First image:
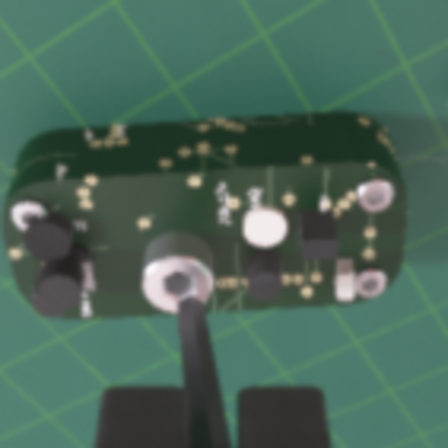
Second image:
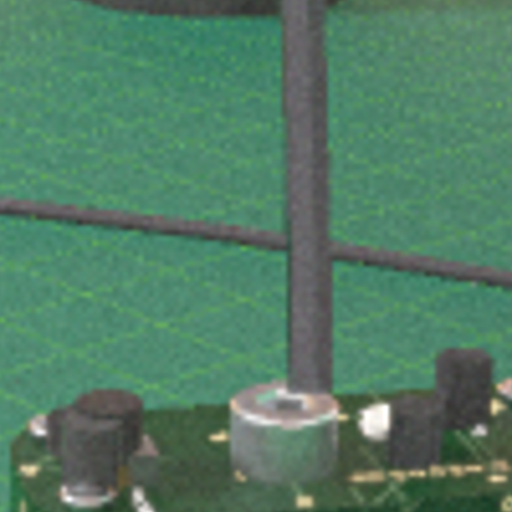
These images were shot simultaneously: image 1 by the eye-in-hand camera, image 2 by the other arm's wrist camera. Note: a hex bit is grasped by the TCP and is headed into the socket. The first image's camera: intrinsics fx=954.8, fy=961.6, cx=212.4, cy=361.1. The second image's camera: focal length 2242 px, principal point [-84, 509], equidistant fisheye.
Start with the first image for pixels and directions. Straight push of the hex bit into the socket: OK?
Not yet. Swing the hex bit's back end 2.0° to the left and 26.2° away from the viewer, pivoting on its tip. Turn it 3.8° anticlockwise, as seen from its back end. Move the hex bit 2 mm to the left and 3 mm toward the viewer. Then push it straight in.
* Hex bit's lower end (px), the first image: [190, 308]
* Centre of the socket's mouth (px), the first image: [177, 286]
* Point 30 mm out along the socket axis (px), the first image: [173, 427]
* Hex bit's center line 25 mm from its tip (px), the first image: [196, 355]
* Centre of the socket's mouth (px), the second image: [285, 401]
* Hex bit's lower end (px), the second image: [310, 393]
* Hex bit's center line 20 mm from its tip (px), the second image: [307, 199]
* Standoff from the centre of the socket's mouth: 2 mm
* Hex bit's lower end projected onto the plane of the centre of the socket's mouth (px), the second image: [309, 411]
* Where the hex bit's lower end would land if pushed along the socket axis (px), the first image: [190, 300]

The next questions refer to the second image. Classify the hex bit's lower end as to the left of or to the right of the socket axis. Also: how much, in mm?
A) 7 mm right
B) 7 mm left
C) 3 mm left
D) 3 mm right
D
